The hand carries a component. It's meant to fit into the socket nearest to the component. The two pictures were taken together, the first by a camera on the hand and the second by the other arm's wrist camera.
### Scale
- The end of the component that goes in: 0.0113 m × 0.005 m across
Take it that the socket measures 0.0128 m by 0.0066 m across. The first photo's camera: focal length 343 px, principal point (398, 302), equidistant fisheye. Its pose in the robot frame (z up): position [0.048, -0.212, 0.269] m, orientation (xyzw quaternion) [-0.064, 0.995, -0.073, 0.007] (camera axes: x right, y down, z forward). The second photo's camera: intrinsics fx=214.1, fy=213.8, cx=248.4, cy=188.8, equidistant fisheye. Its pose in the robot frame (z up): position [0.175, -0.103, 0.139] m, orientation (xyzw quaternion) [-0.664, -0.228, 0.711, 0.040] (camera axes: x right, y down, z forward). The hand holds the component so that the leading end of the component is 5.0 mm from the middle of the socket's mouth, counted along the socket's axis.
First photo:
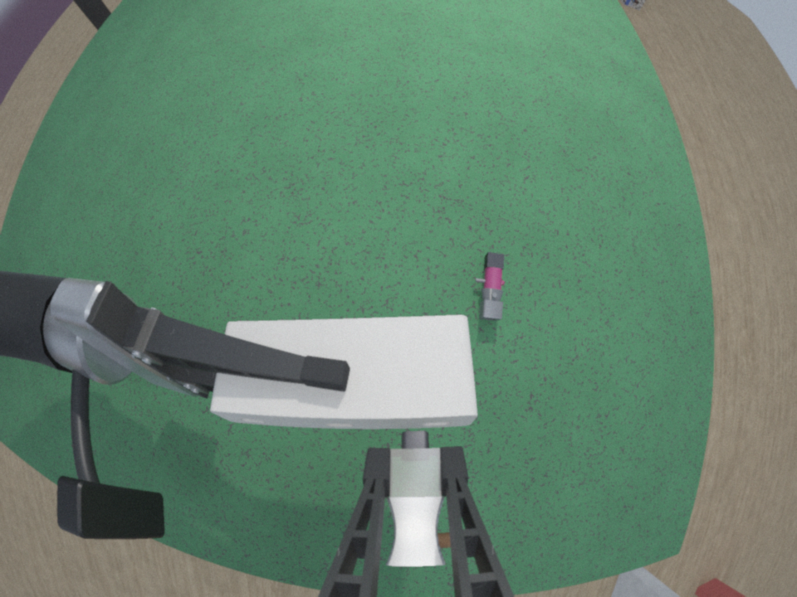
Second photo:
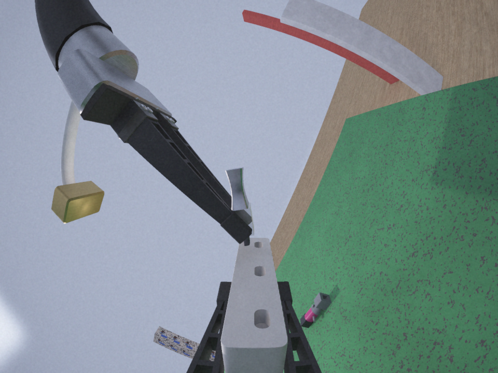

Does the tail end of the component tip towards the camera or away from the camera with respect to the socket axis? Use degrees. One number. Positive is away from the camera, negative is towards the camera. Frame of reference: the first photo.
-8.0

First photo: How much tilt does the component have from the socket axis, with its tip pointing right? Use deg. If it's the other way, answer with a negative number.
0.5

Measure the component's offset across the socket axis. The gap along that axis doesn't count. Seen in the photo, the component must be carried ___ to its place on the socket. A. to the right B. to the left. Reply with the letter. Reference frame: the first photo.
A

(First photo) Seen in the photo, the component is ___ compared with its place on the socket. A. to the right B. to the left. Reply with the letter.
B

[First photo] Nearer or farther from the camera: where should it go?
farther

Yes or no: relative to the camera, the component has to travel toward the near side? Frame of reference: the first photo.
No
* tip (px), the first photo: (415, 432)
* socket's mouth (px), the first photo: (436, 424)
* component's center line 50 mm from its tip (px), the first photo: (415, 553)
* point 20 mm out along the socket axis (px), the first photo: (438, 468)
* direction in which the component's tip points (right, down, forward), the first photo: [0.01, -0.78, 0.63]
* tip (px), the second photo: (246, 243)
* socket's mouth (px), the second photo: (258, 244)
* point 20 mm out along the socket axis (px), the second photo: (258, 220)
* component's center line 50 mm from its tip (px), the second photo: (235, 175)
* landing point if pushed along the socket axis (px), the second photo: (246, 249)
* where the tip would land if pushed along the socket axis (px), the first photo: (414, 421)

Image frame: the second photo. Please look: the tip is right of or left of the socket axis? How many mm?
left, 9.0 mm

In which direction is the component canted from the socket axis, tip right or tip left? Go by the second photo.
right

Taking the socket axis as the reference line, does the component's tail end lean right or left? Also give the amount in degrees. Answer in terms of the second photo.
left, 7.9°
